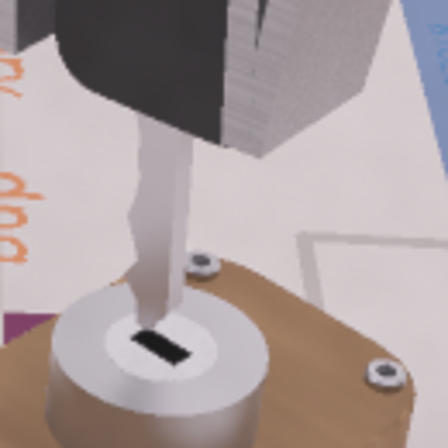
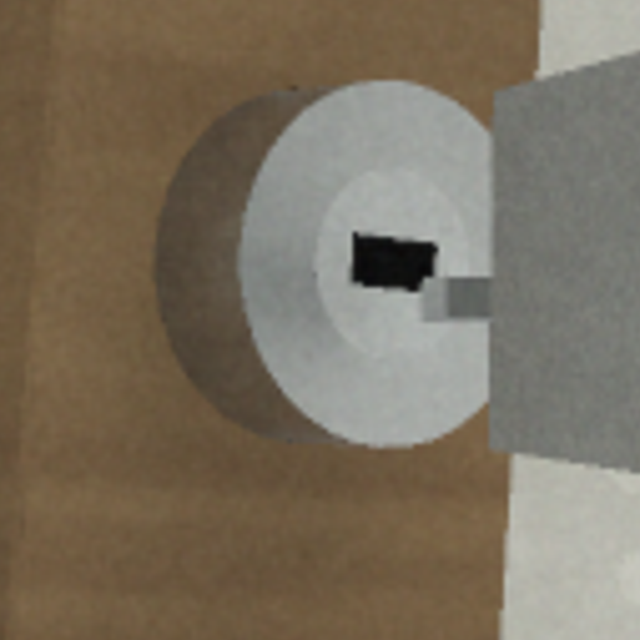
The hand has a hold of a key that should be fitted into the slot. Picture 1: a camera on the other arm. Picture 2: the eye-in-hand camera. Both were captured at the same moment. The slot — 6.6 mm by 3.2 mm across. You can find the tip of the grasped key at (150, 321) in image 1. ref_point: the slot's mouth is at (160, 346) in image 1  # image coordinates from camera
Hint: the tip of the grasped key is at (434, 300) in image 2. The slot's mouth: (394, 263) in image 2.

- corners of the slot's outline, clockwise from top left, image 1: (127, 338), (147, 326), (194, 354), (174, 367)
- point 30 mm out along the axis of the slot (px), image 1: (192, 108)
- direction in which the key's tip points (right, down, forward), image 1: [-0.06, 0.87, 0.50]
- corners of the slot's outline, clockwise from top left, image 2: (353, 232), (437, 243), (433, 294), (349, 284)
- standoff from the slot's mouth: 4.4 mm
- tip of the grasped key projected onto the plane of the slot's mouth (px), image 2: (390, 300)
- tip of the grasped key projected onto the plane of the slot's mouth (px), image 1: (145, 355)
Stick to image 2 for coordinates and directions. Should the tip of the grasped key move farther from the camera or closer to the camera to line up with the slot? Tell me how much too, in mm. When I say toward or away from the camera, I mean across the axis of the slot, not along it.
farther, 0.3 mm
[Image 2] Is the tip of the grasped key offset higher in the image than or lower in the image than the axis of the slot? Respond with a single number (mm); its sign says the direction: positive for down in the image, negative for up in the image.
2.3
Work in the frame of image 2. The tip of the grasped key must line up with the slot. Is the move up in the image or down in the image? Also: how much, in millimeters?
up, 2.3 mm
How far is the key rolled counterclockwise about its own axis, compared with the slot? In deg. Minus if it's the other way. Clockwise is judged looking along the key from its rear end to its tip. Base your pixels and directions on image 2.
3.8
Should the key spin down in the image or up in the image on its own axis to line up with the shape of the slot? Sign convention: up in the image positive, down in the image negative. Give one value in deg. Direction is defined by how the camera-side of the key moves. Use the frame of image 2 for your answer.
3.8
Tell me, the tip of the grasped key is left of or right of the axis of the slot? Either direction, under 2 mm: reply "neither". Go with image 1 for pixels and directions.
neither
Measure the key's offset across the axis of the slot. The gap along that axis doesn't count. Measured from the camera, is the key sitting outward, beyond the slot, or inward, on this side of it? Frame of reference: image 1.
Inward
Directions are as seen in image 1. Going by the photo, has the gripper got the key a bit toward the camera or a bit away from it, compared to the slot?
A bit toward the camera, 1.8 mm.
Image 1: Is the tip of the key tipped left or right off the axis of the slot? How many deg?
right, 3.1°
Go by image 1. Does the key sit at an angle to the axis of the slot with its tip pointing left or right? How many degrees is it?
right, 3.1°
